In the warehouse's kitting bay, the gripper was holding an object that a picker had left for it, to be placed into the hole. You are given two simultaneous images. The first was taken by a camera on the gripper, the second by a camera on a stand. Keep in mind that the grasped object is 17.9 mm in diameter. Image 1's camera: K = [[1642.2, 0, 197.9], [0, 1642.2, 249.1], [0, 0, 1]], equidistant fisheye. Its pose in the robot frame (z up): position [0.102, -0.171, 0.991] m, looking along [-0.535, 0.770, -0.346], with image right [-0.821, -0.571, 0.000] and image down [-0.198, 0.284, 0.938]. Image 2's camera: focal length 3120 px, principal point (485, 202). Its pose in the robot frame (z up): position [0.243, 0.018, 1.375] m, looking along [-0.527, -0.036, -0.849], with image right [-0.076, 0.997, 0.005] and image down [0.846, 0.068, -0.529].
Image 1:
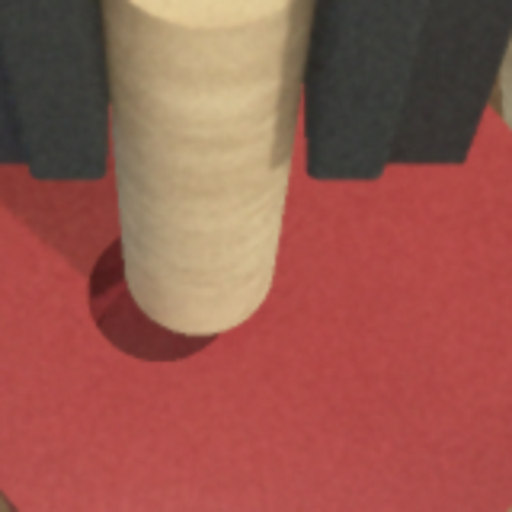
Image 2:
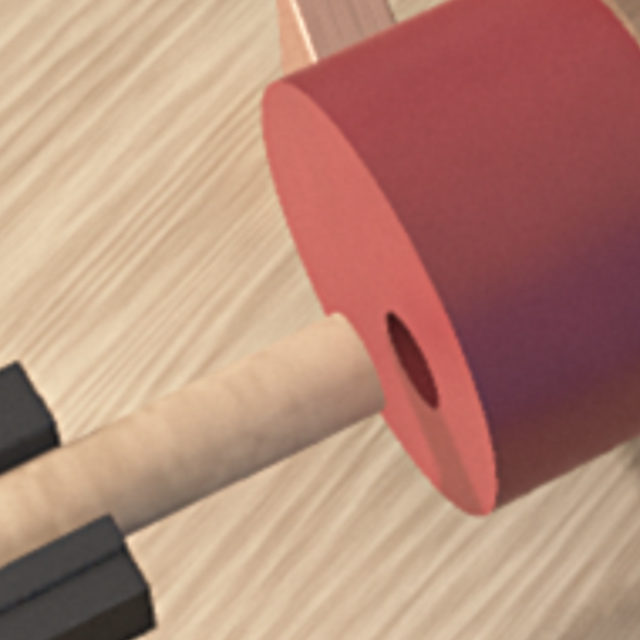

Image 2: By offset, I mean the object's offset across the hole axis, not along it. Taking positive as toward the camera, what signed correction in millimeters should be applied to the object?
+3.1 mm
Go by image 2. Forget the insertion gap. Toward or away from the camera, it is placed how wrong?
Too far away from the camera
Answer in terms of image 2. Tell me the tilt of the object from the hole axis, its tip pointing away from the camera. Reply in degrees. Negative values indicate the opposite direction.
-0.1
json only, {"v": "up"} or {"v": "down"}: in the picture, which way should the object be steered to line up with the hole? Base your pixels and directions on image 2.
{"v": "down"}
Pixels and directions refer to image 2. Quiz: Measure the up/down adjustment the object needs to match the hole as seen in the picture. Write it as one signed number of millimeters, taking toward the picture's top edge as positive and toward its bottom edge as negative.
-3.7 mm
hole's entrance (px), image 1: (160, 292)
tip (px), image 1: (199, 263)
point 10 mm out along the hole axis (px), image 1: (159, 265)
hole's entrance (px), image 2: (412, 360)
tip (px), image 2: (359, 361)
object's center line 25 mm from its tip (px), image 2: (224, 428)
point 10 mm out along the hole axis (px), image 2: (359, 387)
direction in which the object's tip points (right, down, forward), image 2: [0.87, -0.42, 0.27]
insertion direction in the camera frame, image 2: [0.86, -0.42, 0.27]
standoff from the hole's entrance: 7.4 mm
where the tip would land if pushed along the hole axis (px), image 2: (398, 342)
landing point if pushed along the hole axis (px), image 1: (198, 283)
